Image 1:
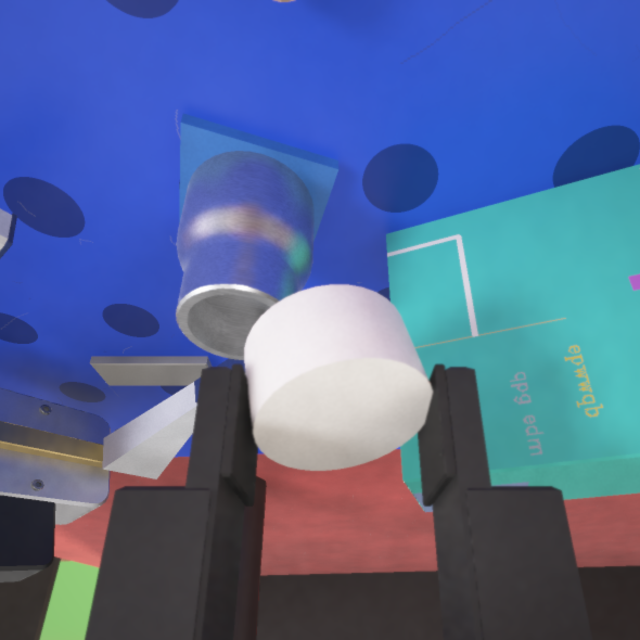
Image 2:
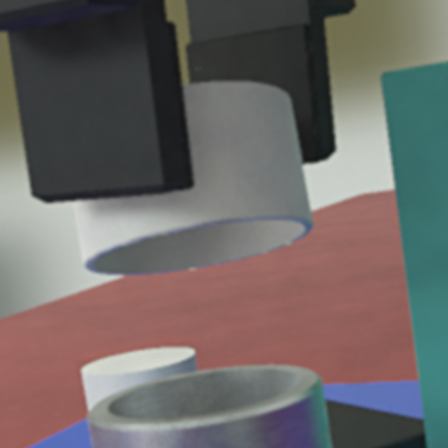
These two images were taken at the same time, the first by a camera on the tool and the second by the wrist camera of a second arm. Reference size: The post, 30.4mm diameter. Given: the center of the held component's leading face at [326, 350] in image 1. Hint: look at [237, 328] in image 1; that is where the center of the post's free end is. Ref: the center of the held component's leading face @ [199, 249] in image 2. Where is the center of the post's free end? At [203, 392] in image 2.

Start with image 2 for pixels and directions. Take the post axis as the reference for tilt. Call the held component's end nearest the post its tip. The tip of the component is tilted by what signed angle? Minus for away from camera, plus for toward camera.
+15°
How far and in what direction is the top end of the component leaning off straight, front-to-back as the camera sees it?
15° away from the camera
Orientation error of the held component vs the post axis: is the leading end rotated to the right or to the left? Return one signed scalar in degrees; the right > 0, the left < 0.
1
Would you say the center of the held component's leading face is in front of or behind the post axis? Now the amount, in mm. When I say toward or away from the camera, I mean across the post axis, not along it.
behind, 26 mm
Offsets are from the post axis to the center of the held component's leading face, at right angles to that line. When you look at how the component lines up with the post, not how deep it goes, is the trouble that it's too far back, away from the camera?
Yes
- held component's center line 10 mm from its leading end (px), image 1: [335, 385]
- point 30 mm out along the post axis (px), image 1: [224, 435]
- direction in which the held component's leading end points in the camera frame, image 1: [-0.21, -0.79, 0.58]
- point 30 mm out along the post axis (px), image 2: [166, 157]
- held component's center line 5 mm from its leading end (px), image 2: [193, 216]
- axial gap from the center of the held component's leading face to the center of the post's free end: 16 mm
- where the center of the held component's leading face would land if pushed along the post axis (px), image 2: [215, 353]
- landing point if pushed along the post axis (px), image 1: [326, 293]
